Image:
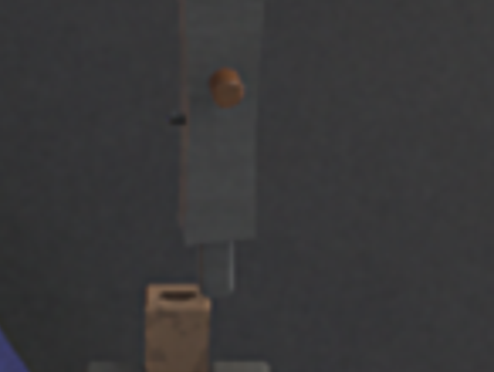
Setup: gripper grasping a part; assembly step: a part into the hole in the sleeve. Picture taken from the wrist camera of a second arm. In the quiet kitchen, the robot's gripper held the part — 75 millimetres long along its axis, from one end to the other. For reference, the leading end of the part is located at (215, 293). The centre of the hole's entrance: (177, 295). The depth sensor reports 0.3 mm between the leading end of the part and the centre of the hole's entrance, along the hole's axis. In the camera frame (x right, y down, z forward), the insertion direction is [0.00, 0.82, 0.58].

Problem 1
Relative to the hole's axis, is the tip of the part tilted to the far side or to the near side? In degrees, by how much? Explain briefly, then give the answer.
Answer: If it were straight, the part would be seen about 60° from end-on
It's seen about 52° from end-on
Its back end leans 60 - 52 = 8° to the near side, so its tip points to the far side
Final answer: 8° to the far side

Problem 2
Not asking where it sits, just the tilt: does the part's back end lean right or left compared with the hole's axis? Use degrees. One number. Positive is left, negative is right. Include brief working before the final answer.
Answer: Tip at (215, 293)
30 mm back along its center line: (219, 41)
If it were straight, that would be at (220, 22)
The difference has a component of 1.6 px left
At about 10.47 px/mm, that's 1.6 / 10.47 = 0.2 mm
Its back end leans asin(0.2 / 30) = 0° that way
Final answer: 0

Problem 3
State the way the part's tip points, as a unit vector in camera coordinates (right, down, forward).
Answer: [0.01, 0.72, 0.69]

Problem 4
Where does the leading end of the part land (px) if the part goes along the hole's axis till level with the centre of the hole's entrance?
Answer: (215, 295)
